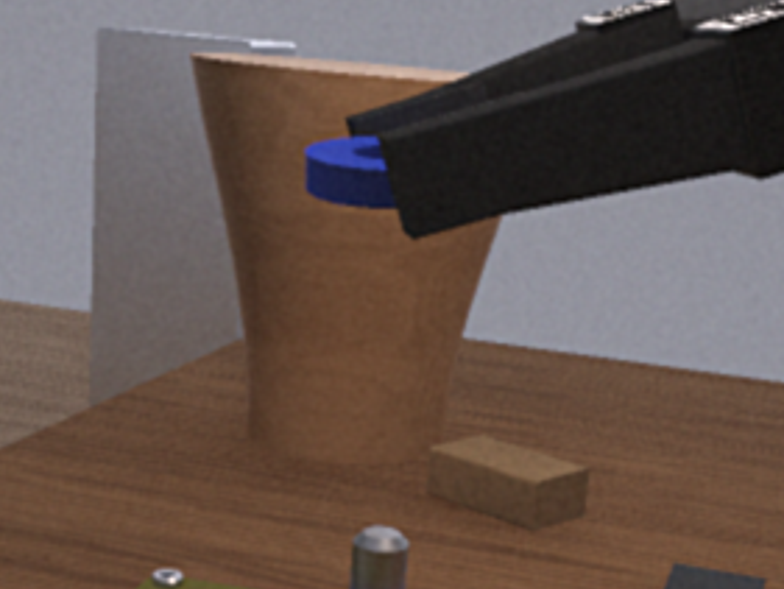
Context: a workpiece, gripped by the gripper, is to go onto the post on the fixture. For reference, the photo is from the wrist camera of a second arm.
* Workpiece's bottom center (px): (388, 191)
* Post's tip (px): (381, 532)
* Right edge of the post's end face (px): (399, 533)
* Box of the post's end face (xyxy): [363, 526, 399, 538]
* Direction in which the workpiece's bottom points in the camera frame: [-0.04, 0.92, 0.39]
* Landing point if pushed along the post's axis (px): (363, 531)

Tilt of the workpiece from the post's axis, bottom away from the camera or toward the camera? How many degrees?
6 degrees away

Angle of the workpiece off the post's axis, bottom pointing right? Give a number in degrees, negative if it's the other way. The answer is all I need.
3
